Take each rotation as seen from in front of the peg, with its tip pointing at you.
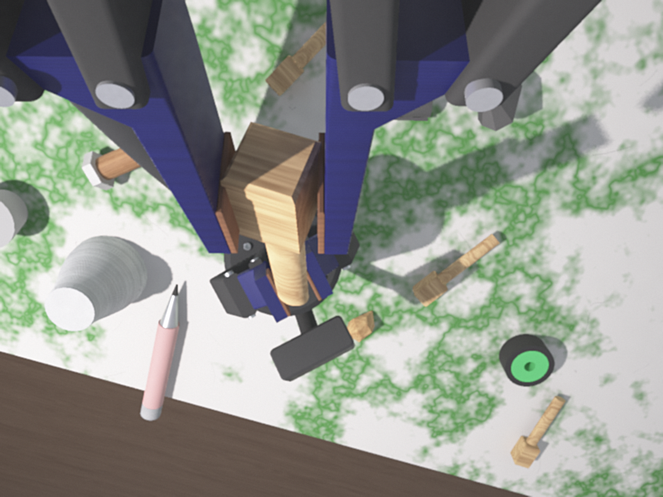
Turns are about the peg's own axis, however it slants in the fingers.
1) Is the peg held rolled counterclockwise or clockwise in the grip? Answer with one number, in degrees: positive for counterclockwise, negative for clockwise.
19
